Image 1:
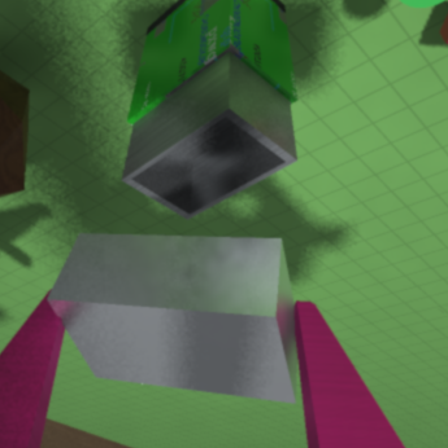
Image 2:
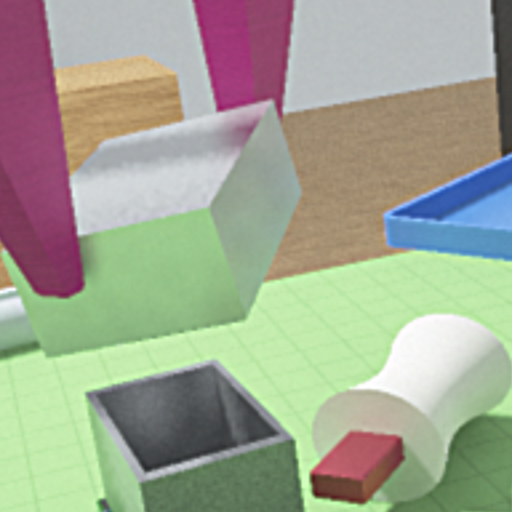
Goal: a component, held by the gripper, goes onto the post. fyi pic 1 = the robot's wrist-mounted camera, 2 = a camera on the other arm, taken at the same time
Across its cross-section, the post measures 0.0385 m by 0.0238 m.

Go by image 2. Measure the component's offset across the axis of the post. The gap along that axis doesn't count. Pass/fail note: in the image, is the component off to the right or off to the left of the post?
Off to the right
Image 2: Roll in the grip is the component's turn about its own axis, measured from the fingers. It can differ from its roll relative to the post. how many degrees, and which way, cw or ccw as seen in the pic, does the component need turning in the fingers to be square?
16° cw
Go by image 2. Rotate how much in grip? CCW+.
-16°
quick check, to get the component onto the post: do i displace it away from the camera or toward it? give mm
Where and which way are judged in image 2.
away from the camera, 5.5 mm
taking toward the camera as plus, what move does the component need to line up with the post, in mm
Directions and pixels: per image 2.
-5.5 mm
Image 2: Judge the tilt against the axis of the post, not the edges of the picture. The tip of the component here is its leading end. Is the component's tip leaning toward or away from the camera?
It's leaning away from the camera.
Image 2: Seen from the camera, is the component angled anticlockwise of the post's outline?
No
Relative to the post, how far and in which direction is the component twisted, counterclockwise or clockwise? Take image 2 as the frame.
It's twisted 32° clockwise.
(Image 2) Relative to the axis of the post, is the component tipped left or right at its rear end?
left
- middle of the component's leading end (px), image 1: [189, 278]
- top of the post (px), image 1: [205, 170]
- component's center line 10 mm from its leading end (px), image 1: [179, 321]
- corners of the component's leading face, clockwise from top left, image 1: [80, 232], [281, 237], [298, 324], [119, 310]
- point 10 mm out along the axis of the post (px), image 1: [203, 204]
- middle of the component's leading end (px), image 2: [185, 270]
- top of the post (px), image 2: [182, 413]
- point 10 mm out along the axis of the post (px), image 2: [171, 355]
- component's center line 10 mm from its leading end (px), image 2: [163, 208]
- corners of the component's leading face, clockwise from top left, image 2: [137, 231], [302, 194], [248, 321], [46, 360]
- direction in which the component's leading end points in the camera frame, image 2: [0.28, 0.87, 0.41]
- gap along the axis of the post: 25.0 mm
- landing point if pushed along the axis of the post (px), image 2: [211, 422]
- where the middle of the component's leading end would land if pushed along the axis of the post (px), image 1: [196, 186]
